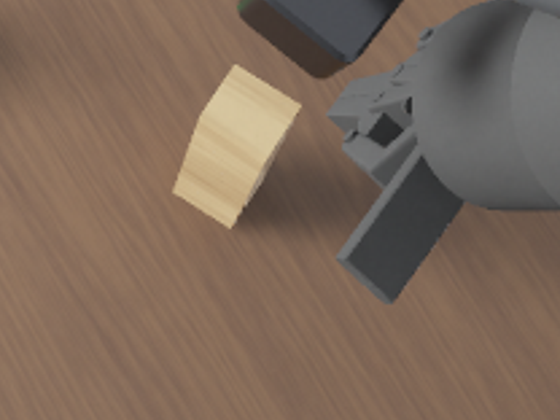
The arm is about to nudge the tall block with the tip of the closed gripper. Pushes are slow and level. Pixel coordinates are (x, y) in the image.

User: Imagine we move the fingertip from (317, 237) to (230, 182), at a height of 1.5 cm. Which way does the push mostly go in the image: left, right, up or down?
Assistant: left

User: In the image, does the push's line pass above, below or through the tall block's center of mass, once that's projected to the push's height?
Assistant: Through it

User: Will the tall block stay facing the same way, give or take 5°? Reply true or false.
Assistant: true
